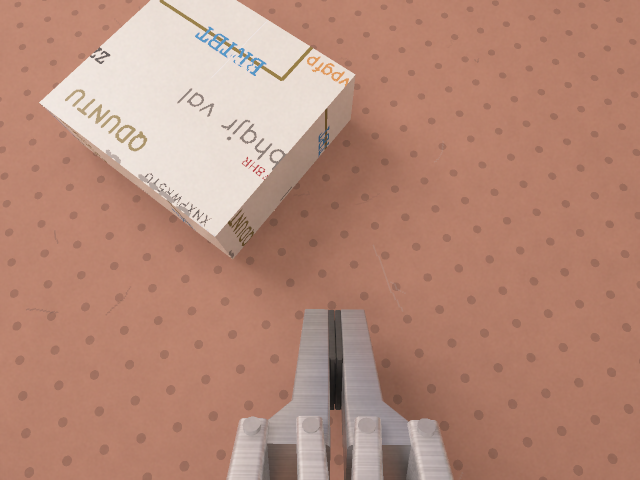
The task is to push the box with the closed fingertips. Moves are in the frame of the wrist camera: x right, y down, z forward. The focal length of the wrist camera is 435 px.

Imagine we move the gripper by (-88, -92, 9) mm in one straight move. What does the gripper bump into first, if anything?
The box

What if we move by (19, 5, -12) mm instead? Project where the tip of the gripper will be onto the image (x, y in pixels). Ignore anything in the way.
(390, 356)

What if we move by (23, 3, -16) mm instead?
(401, 353)
